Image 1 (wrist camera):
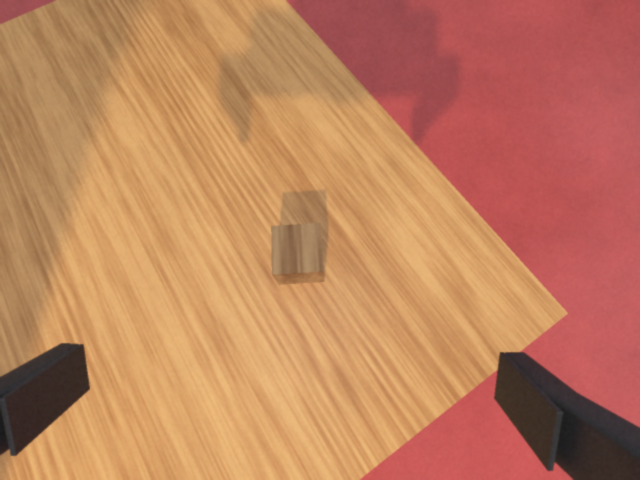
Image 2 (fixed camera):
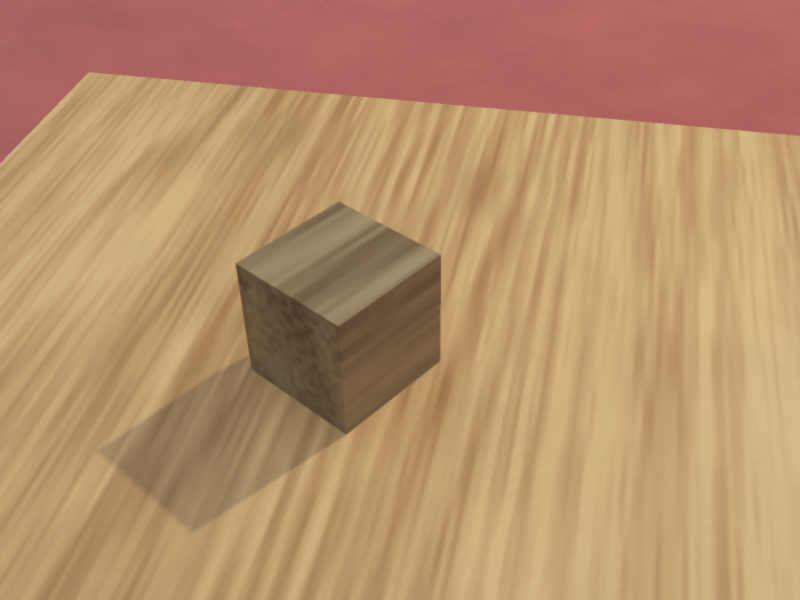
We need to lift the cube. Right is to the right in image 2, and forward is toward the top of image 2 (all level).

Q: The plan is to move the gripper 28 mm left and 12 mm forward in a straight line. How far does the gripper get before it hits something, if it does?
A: All the way
